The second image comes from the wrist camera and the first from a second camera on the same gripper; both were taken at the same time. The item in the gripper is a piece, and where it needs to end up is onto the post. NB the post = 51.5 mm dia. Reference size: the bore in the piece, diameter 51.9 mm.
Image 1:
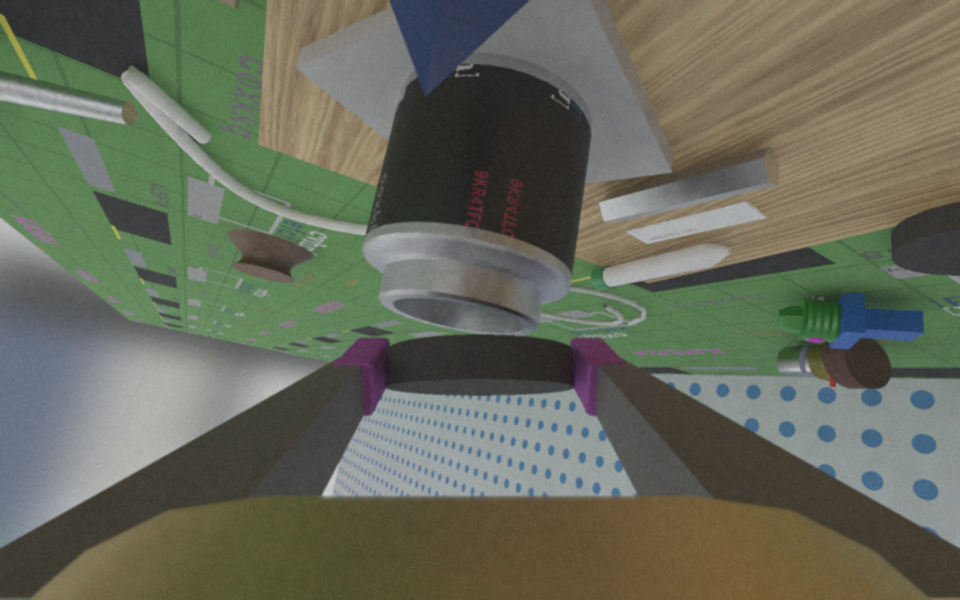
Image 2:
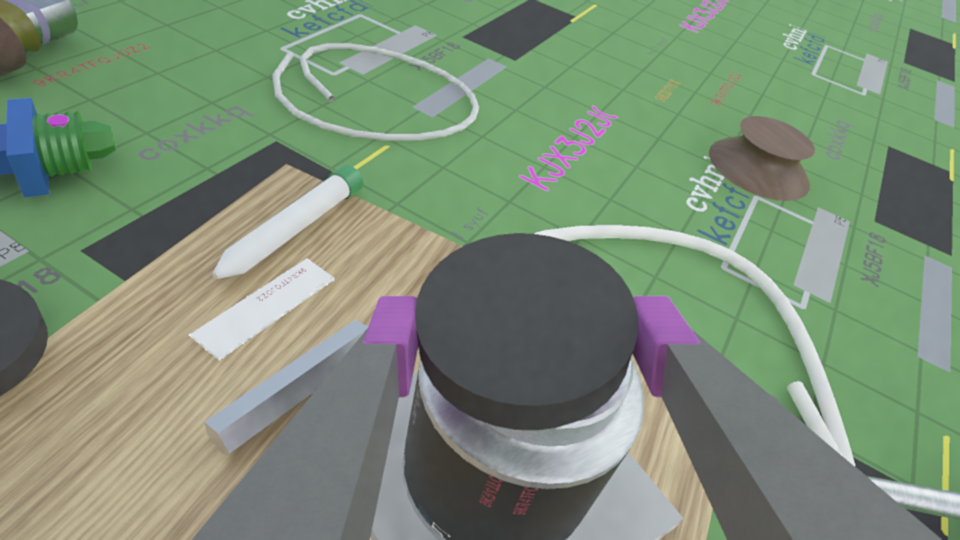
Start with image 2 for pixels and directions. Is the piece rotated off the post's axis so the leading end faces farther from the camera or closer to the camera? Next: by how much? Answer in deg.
farther, 5°
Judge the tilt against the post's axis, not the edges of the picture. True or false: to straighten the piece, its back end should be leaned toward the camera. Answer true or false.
false
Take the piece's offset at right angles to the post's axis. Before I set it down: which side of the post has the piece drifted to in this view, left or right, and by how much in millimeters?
Left, 6 millimeters
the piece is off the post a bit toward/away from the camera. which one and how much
toward, 9 mm
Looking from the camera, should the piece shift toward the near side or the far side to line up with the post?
Far side
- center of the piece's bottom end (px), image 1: (479, 351)
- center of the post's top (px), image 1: (457, 317)
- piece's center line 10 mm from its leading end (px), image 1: (479, 385)
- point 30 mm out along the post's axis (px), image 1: (439, 412)
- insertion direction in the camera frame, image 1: [0.17, -0.96, 0.23]
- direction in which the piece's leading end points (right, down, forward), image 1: [0.00, -0.97, 0.26]
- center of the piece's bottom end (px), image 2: (523, 336)
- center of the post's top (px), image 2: (545, 345)
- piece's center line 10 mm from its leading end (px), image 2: (525, 311)
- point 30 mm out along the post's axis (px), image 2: (575, 270)
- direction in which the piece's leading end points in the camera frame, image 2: [0.00, 0.69, 0.72]
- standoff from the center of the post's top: 10 mm
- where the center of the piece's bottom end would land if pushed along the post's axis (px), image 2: (515, 360)
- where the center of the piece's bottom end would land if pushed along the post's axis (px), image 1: (485, 318)
